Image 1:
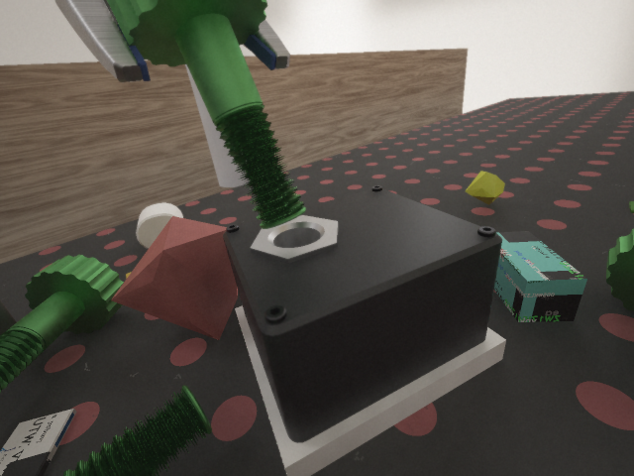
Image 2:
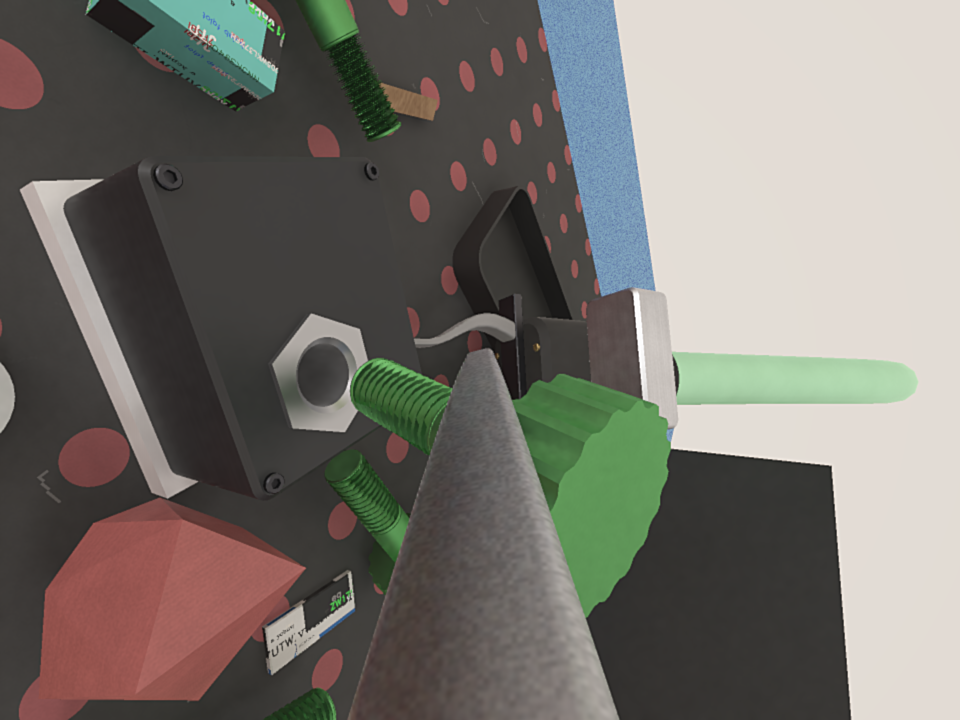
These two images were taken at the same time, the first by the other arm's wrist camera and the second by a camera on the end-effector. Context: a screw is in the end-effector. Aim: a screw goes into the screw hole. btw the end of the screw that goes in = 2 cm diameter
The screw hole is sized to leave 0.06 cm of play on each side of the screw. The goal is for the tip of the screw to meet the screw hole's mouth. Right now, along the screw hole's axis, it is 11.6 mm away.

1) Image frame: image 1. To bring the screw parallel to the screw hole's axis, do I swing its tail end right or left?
right
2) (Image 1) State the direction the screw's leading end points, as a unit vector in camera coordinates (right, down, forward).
[0.37, 0.90, 0.21]
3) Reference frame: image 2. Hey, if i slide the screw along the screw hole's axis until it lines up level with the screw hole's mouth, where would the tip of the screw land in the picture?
(350, 384)
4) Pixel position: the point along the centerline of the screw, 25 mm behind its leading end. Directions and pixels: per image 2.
(419, 409)
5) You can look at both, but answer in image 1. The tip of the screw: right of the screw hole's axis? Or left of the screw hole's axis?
left
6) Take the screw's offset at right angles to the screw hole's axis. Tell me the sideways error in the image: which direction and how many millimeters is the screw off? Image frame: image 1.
Left, 3.9 mm
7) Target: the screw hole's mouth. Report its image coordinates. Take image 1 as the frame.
(296, 233)
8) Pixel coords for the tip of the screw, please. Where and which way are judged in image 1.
(284, 219)
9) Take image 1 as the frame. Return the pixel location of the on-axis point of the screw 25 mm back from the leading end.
(258, 159)
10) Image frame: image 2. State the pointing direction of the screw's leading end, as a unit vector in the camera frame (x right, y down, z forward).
[-0.67, -0.26, 0.70]
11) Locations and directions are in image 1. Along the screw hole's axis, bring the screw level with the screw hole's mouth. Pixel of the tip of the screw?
(288, 245)
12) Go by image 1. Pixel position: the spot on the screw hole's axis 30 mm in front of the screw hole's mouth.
(285, 166)
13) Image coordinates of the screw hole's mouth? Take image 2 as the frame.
(328, 375)
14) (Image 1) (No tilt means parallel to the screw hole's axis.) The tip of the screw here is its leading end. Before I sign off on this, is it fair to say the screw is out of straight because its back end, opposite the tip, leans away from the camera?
Yes
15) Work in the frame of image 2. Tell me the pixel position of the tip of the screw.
(375, 385)
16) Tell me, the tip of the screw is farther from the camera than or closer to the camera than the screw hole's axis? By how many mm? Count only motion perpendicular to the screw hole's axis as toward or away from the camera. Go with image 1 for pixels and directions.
9.4 mm closer
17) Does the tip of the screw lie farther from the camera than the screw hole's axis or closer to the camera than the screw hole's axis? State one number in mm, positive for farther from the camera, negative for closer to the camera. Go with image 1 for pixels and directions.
-9.4
